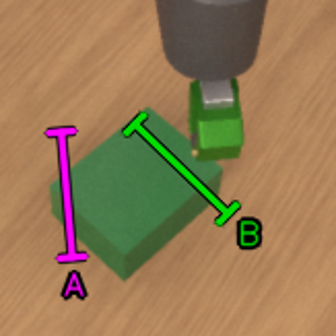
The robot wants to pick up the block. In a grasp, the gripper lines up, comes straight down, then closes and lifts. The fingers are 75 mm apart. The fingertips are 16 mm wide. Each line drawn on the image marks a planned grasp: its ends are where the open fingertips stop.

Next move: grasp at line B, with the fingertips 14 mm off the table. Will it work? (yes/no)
yes
